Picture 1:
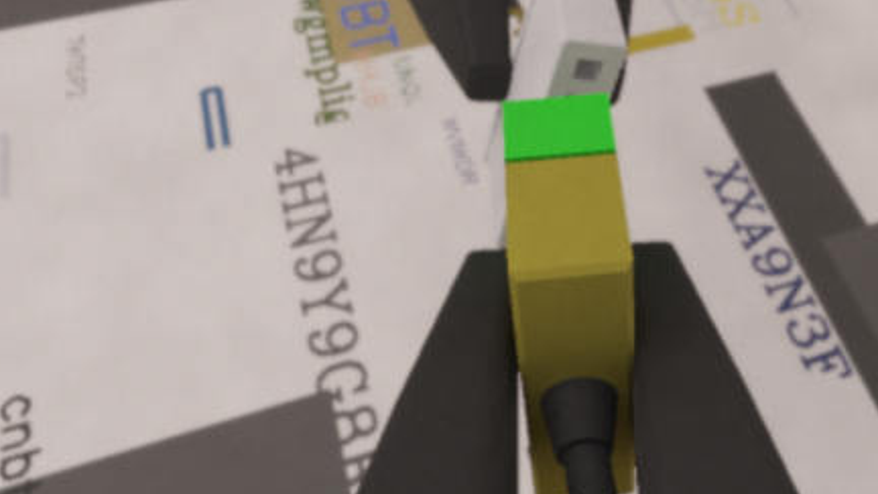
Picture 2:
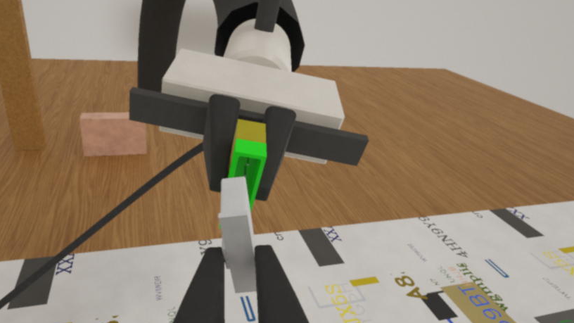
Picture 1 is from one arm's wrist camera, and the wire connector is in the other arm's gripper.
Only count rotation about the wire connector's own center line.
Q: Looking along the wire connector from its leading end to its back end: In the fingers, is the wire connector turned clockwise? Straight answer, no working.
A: yes
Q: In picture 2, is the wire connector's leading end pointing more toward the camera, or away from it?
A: away
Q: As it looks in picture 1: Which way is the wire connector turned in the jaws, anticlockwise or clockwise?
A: clockwise
